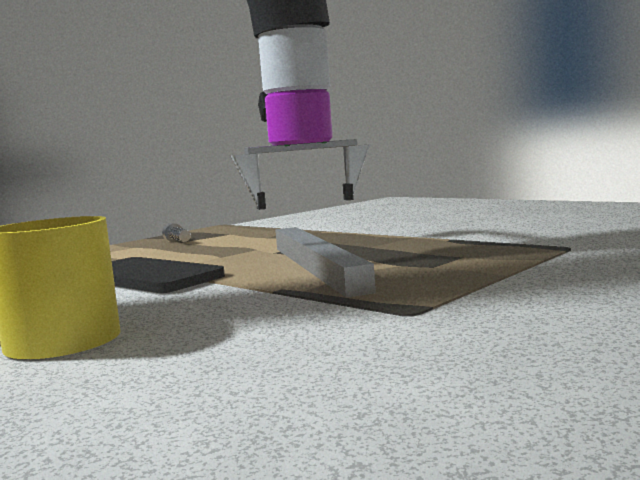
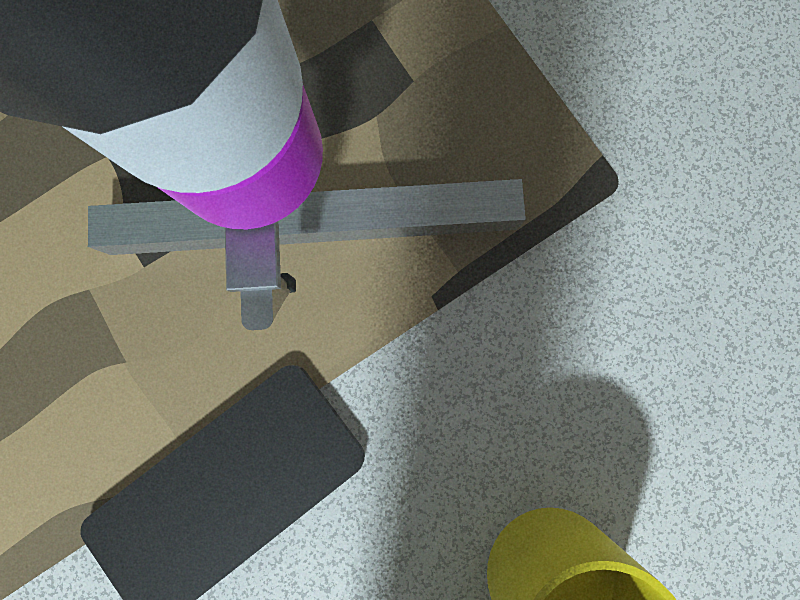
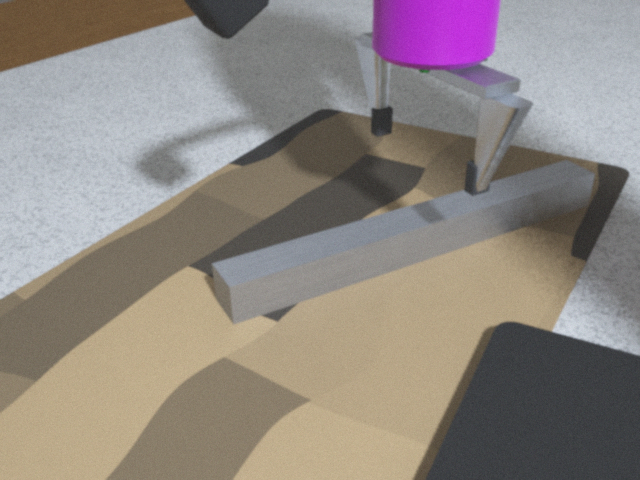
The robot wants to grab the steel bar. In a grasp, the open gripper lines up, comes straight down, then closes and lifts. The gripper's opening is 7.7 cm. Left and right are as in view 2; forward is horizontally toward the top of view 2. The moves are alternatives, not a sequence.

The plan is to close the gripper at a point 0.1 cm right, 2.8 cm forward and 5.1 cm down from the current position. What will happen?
It's held firmly, and lifts cleanly.

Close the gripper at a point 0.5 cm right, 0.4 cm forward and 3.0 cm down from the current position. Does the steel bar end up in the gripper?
No

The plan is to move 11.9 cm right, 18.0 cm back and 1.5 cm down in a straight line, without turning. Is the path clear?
No

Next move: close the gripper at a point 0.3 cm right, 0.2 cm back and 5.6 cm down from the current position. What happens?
It's held firmly, and lifts cleanly.

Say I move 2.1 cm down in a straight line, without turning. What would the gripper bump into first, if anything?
Nothing

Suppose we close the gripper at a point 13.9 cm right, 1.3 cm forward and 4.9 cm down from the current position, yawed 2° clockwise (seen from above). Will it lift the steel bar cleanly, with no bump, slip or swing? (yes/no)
no

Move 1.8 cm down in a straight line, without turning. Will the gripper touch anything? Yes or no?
No

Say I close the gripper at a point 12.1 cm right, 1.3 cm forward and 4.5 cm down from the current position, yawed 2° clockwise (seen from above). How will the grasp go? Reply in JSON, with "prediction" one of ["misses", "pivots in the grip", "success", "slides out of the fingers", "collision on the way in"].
{"prediction": "pivots in the grip"}

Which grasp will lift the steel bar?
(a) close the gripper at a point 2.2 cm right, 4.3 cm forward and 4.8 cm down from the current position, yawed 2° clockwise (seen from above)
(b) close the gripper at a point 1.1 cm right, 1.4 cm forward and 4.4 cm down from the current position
(b)

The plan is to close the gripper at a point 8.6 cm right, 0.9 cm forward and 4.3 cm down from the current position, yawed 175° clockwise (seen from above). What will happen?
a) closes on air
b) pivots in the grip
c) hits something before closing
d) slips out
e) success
b
